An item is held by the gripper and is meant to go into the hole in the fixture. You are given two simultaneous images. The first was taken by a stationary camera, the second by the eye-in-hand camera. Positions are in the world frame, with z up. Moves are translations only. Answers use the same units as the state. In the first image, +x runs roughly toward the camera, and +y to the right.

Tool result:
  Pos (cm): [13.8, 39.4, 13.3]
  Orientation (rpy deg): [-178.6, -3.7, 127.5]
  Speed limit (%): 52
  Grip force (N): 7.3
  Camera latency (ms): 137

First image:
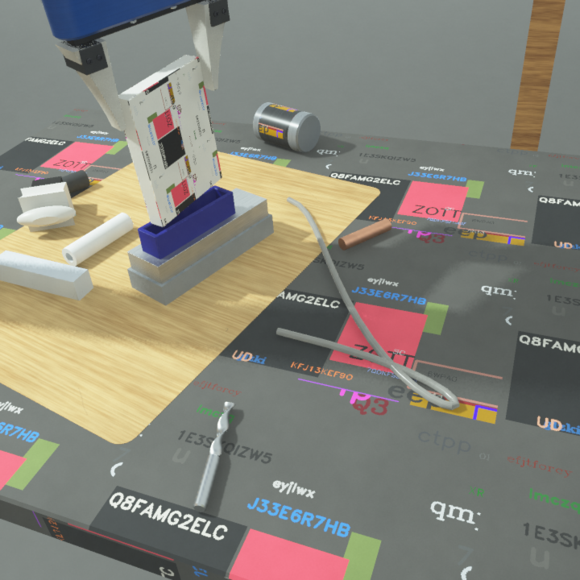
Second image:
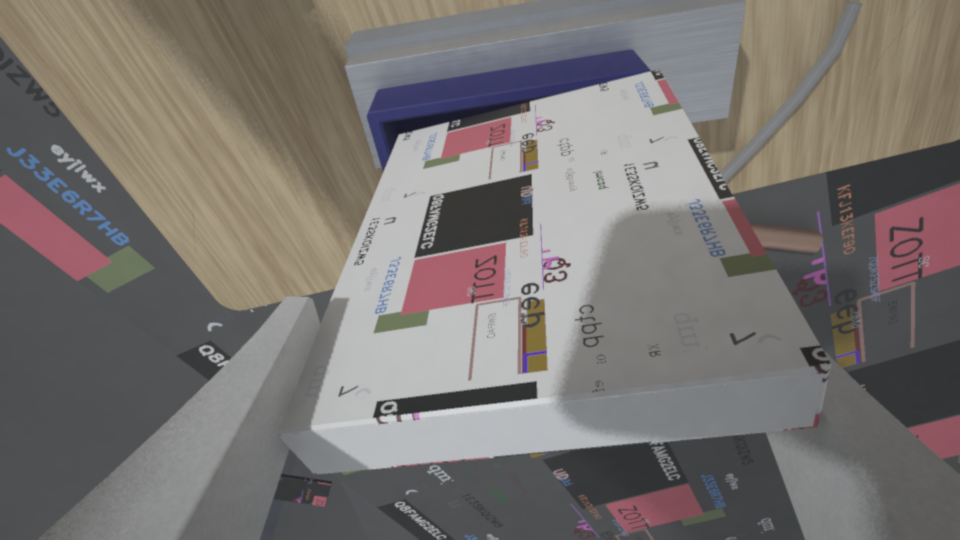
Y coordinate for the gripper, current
39.4 cm

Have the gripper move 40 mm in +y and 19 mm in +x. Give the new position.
[15.7, 43.4, 13.3]

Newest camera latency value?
137 ms
